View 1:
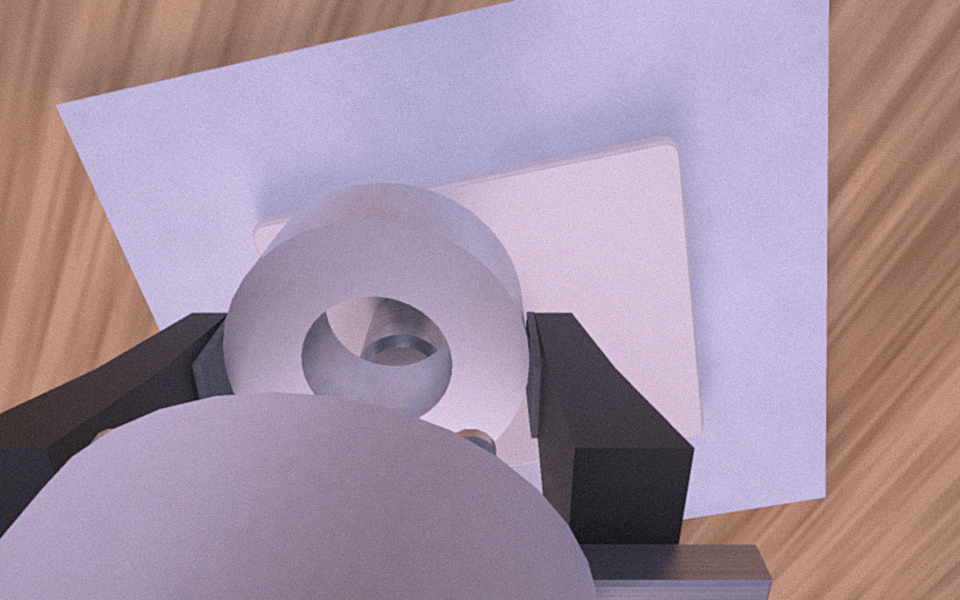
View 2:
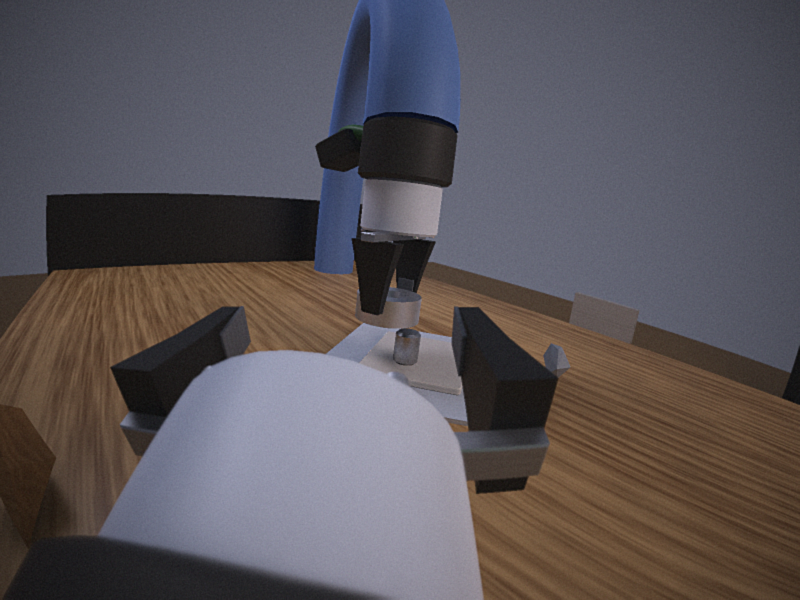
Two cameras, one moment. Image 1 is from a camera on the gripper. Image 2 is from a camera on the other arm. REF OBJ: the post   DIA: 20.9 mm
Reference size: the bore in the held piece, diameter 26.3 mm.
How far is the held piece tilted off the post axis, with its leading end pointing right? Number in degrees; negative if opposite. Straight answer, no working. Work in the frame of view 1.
0
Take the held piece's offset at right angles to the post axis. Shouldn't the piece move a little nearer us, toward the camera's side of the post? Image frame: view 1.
No
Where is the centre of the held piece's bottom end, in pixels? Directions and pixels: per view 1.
[391, 310]
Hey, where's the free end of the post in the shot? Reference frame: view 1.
[402, 380]
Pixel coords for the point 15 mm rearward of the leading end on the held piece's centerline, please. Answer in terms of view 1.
[381, 346]
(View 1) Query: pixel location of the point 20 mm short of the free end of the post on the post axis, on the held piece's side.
[391, 434]
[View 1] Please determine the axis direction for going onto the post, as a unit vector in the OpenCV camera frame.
[0.00, -0.43, 0.90]
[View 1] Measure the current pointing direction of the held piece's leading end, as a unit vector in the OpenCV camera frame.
[0.00, -0.43, 0.90]
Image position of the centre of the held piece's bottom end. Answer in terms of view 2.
[386, 318]
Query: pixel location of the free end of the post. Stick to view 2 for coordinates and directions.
[408, 331]
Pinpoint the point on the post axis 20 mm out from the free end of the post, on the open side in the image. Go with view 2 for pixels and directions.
[411, 308]
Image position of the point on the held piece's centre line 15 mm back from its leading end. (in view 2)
[388, 301]
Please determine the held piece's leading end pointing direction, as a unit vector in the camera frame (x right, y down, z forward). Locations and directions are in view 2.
[-0.11, 0.97, 0.23]
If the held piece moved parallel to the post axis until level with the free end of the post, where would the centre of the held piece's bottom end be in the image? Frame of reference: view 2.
[386, 326]
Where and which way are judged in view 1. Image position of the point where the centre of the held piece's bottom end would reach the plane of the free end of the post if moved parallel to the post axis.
[394, 296]
